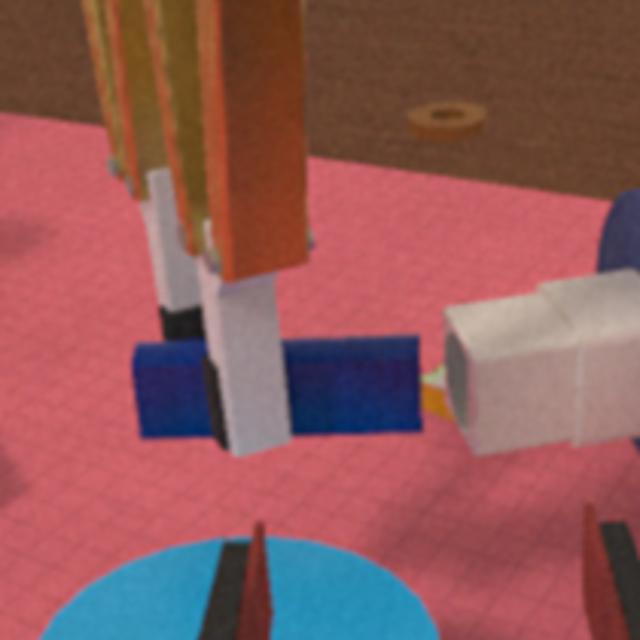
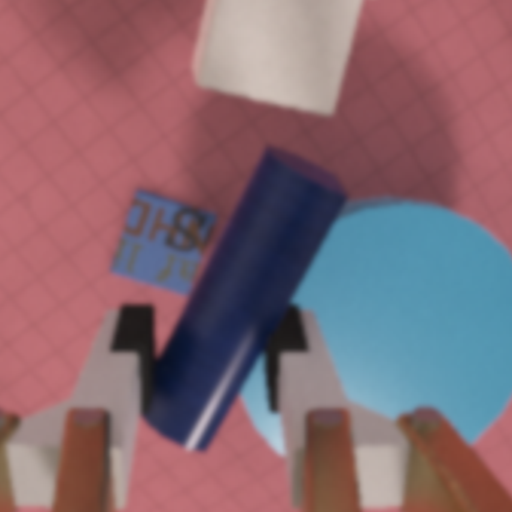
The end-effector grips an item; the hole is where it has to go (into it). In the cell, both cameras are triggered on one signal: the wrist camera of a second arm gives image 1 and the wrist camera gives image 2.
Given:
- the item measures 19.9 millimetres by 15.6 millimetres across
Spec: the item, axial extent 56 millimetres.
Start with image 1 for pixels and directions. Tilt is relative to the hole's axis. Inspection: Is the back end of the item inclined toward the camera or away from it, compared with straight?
The back end is inclined 11° away from the camera.
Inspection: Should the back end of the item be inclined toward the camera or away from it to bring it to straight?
The back end should be inclined 11° toward the camera.
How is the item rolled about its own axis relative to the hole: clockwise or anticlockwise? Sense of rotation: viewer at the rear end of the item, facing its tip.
Anticlockwise
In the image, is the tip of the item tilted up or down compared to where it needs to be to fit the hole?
down
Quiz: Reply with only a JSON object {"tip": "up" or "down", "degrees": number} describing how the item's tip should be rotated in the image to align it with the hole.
{"tip": "up", "degrees": 7}
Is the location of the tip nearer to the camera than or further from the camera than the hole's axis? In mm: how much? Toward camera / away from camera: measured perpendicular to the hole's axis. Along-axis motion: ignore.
Nearer, 14.8 mm
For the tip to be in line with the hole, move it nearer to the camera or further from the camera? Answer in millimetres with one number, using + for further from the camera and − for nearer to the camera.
14.8
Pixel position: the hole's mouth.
(458, 381)
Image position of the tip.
(421, 383)
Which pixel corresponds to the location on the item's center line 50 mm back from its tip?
(170, 390)
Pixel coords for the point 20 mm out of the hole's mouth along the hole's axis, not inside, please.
(365, 396)
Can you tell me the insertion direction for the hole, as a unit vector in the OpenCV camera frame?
[0.98, -0.13, 0.17]
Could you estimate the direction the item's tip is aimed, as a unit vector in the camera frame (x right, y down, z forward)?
[1.00, -0.04, -0.04]
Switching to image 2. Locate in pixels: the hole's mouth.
(258, 90)
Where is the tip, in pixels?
(314, 171)
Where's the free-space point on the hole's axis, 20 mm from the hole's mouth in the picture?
(233, 192)
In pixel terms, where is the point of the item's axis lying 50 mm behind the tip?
(194, 395)
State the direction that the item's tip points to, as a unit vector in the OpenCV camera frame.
[0.44, -0.85, -0.29]
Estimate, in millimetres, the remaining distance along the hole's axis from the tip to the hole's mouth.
11.0 mm
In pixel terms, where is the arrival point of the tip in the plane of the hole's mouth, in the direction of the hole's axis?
(329, 113)
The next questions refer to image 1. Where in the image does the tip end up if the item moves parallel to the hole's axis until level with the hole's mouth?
(475, 374)
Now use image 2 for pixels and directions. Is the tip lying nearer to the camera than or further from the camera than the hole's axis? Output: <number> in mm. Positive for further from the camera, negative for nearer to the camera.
-5.9
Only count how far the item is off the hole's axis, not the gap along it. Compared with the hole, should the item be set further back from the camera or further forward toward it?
Further back
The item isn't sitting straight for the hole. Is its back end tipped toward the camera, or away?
Toward
